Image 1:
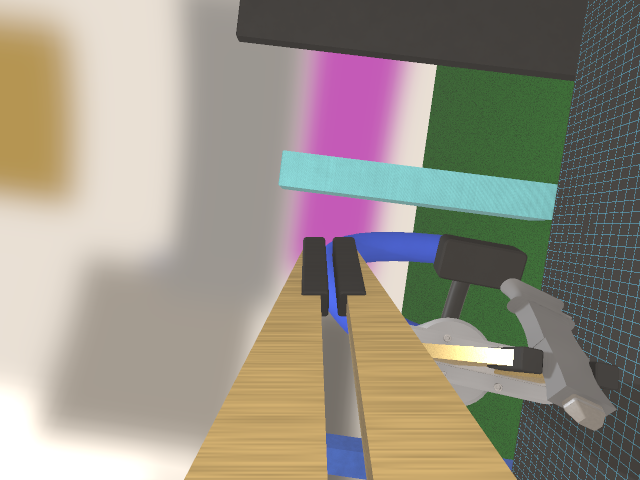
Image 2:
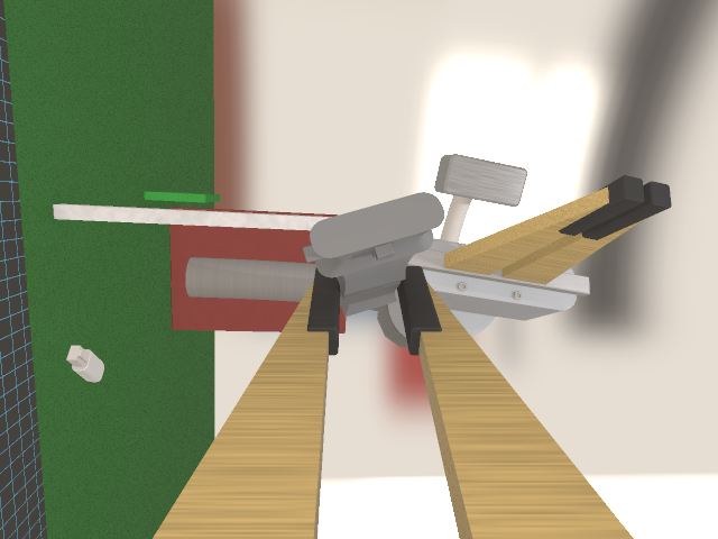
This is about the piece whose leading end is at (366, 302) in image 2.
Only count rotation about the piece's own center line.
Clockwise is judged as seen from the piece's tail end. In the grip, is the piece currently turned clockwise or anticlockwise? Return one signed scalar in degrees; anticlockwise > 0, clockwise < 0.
17

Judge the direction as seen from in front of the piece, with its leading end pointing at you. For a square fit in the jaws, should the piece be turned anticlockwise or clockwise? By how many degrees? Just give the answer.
anticlockwise, 17°

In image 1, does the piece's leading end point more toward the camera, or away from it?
toward

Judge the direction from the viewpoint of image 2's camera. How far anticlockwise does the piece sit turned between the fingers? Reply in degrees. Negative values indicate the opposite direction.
17

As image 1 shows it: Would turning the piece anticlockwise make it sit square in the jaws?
yes
